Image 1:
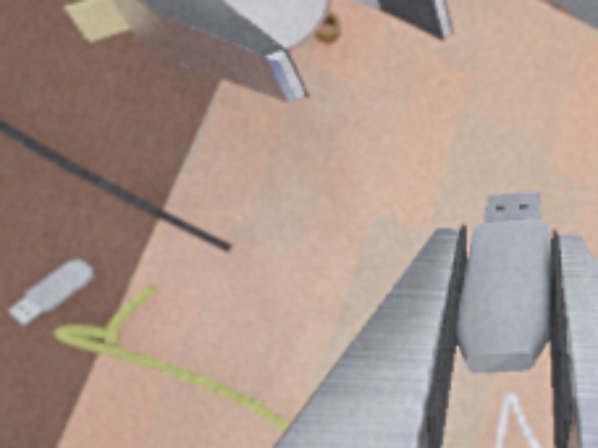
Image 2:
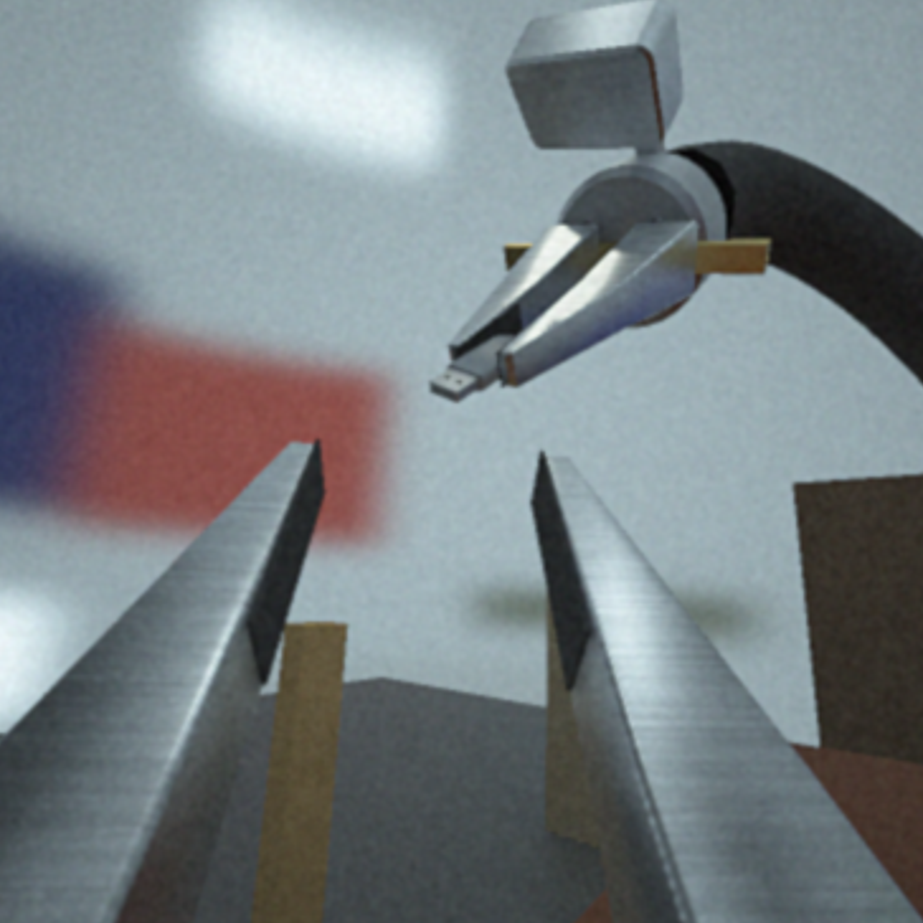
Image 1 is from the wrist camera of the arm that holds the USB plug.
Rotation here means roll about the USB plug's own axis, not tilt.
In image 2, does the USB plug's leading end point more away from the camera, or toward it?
Toward
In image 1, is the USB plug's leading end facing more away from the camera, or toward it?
Away
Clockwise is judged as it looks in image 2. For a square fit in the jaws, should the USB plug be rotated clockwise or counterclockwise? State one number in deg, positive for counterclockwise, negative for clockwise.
10.3
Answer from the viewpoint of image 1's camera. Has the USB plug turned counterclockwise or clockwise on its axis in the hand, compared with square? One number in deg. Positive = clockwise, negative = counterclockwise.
-10.3
